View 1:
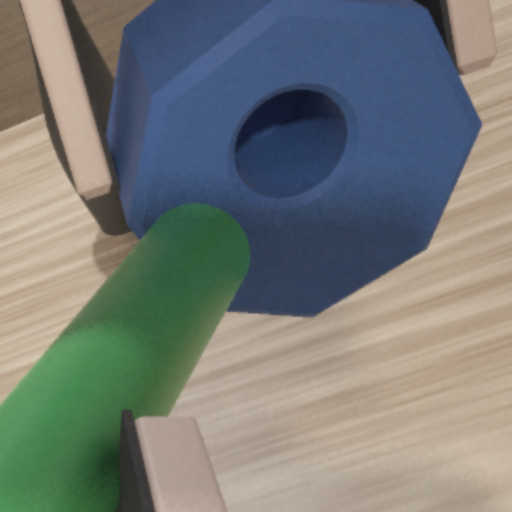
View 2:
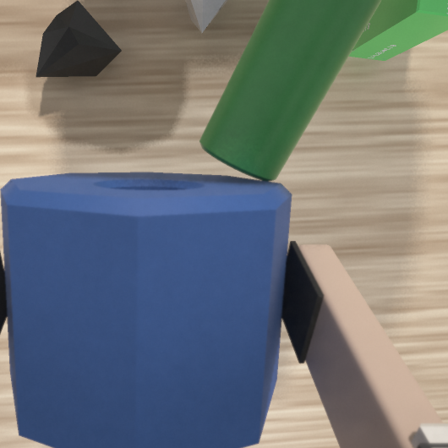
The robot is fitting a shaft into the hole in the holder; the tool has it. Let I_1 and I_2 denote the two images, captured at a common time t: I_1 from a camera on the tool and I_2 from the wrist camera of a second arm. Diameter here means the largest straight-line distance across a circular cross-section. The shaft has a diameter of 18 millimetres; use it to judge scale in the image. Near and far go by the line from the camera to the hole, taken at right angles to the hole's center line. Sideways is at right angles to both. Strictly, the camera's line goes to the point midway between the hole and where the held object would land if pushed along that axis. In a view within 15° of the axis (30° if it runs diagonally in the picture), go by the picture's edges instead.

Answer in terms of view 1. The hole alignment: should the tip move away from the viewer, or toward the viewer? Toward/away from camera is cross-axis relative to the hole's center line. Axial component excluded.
Toward

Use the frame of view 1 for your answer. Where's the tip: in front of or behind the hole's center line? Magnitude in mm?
6.3 mm behind

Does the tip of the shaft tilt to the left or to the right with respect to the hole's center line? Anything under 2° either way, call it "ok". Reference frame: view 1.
Right

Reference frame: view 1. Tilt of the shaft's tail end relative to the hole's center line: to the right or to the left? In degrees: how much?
19° left

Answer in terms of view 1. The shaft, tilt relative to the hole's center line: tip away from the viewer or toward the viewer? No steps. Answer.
Away

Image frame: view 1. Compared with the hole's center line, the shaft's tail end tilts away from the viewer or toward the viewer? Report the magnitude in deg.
18° toward

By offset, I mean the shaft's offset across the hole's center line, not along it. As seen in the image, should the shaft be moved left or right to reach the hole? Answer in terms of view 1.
Right

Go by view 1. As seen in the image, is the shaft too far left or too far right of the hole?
Too far left
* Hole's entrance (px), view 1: (292, 149)
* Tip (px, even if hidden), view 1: (198, 252)
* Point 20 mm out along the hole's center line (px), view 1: (330, 201)
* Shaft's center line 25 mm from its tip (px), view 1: (154, 315)
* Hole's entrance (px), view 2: (148, 184)
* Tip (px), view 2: (235, 162)
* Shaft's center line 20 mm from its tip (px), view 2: (285, 71)
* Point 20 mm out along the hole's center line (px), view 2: (150, 72)
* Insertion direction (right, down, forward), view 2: [-0.01, 0.98, 0.20]
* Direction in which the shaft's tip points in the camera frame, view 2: [-0.41, 0.84, 0.37]
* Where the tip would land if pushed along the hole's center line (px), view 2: (234, 180)
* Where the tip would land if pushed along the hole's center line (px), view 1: (194, 242)

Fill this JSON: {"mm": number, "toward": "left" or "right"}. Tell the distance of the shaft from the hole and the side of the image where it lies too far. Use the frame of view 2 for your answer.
{"mm": 17.1, "toward": "right"}

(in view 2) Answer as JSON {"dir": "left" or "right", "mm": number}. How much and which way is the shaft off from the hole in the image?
{"dir": "right", "mm": 17.1}
